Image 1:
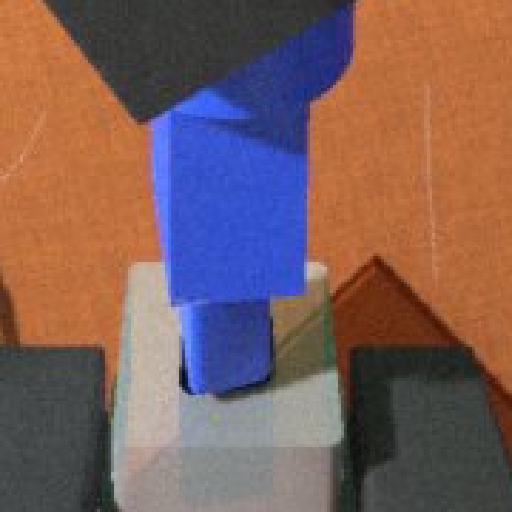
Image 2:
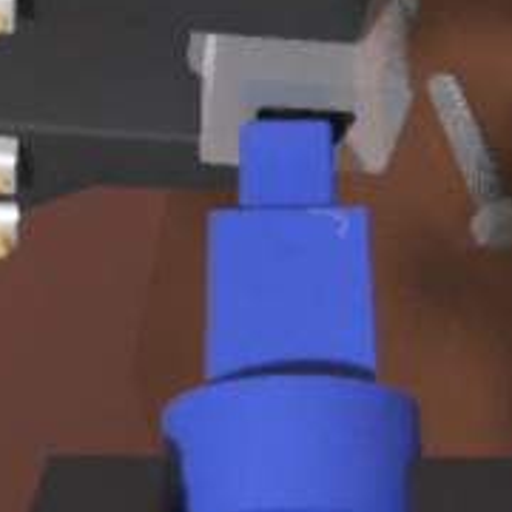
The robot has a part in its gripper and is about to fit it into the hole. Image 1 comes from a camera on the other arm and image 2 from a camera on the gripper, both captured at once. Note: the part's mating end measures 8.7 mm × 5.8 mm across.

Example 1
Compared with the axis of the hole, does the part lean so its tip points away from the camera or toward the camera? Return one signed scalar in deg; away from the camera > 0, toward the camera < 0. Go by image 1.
0

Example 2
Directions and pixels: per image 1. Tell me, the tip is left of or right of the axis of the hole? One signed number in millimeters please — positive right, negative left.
-0.3
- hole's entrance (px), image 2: (303,127)

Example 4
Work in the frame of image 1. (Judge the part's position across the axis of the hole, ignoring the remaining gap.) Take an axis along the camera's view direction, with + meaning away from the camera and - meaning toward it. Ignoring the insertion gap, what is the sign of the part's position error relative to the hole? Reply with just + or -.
-
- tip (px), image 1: (224,350)
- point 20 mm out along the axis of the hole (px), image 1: (227,108)

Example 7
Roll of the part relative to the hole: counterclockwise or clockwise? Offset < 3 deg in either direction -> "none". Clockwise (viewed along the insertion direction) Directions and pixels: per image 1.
counterclockwise

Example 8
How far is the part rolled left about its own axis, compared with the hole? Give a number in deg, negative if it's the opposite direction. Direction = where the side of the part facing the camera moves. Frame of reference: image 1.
-8
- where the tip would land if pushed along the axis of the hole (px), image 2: (285,124)
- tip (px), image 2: (285,135)
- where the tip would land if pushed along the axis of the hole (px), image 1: (224,363)
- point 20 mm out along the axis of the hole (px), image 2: (308,332)
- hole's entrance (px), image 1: (227,345)
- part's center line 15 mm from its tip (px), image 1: (224,170)
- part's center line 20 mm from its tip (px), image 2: (289,344)
